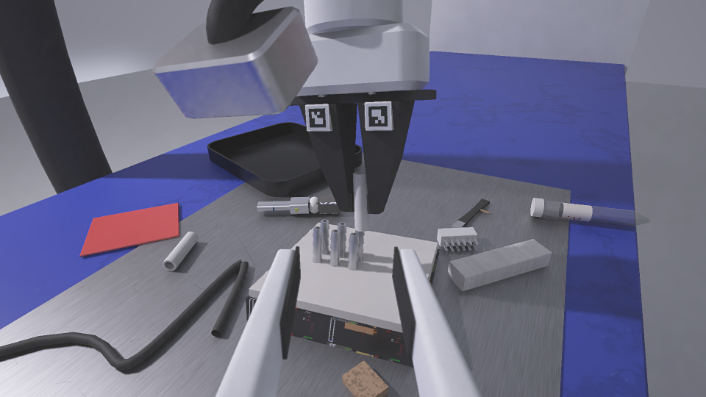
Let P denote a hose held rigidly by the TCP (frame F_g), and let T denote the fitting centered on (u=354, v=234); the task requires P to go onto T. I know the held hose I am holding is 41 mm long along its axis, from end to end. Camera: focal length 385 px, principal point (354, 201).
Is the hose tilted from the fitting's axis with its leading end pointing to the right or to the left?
Right
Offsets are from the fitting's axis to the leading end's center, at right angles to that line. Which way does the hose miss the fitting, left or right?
right
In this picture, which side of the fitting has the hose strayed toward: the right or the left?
It has strayed toward the right.
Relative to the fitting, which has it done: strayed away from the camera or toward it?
away
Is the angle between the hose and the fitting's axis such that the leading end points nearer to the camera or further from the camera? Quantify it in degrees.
6° nearer
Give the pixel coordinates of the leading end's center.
(362, 229)
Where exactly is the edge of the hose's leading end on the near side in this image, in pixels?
(362, 231)
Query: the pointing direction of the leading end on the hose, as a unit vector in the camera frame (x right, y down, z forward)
[0.04, 0.97, 0.24]
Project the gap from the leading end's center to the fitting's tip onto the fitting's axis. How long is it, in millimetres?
2.4 mm
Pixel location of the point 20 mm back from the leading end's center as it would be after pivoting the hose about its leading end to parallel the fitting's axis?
(364, 203)
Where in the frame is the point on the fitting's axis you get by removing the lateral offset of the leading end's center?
(354, 231)
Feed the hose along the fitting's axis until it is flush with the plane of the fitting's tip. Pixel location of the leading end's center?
(362, 232)
